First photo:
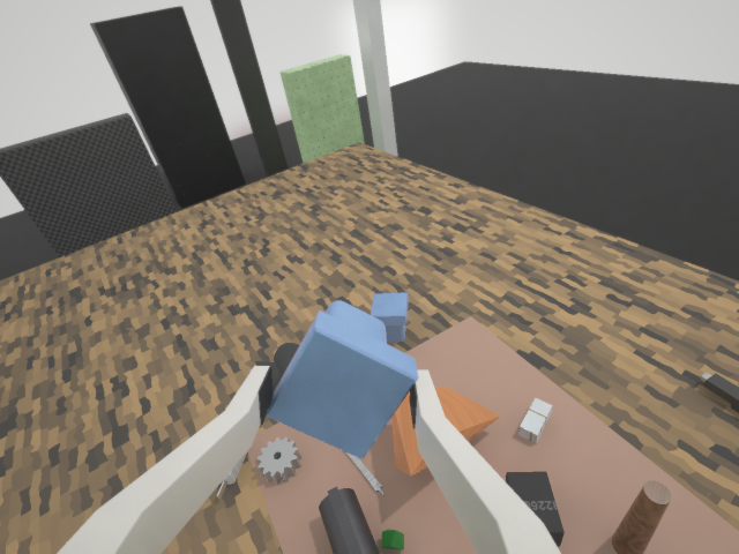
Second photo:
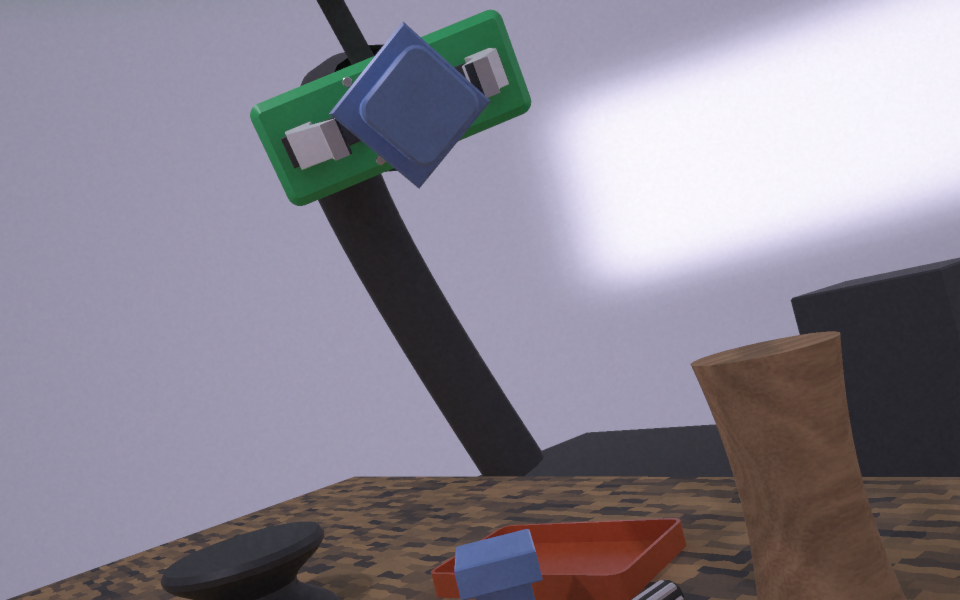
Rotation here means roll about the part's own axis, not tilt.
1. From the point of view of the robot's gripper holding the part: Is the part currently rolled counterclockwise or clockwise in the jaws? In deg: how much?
27.7° clockwise
